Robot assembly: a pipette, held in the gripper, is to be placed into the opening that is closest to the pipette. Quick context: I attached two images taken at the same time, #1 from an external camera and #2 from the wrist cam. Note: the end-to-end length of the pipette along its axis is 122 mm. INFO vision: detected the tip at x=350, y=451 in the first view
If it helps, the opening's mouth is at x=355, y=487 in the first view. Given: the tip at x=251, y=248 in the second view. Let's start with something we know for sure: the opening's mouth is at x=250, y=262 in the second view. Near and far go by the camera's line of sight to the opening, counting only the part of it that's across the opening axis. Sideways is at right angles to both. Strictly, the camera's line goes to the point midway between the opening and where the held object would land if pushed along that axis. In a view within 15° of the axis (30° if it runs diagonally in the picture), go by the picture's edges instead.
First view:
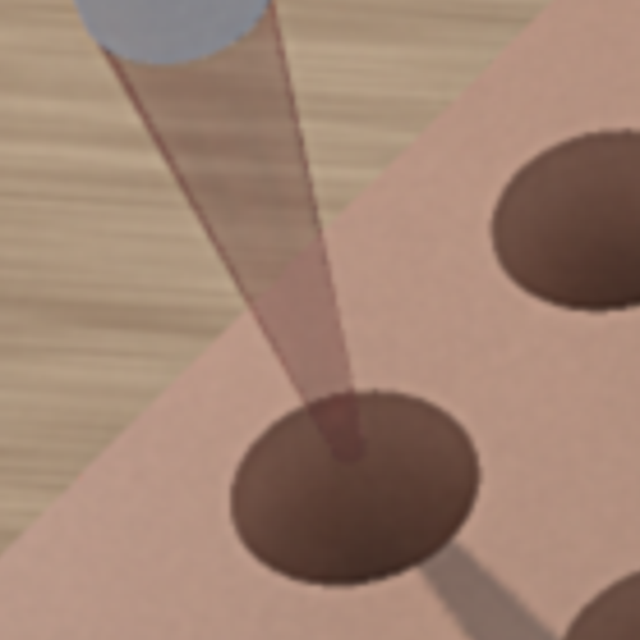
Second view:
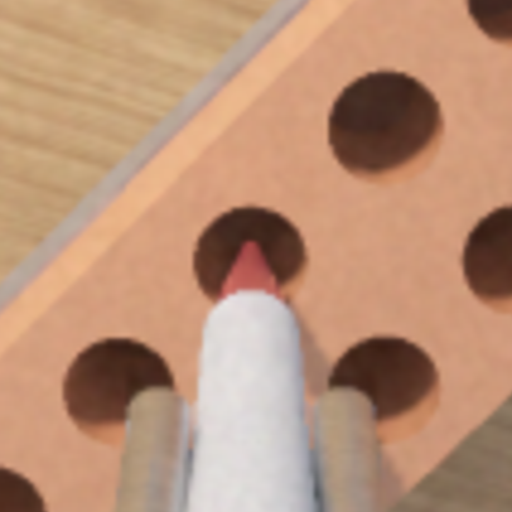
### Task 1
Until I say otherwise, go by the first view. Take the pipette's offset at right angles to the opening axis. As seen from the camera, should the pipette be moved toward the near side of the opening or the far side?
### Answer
near

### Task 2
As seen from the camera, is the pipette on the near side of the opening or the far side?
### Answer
far
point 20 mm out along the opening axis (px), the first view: x=287, y=308
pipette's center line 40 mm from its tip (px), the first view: x=205, y=71
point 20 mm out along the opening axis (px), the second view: x=250, y=296
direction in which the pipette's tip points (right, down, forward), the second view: [0.00, -0.19, 0.98]
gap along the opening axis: 1.0 mm
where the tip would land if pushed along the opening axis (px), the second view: x=251, y=246
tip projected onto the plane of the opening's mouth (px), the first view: x=353, y=459
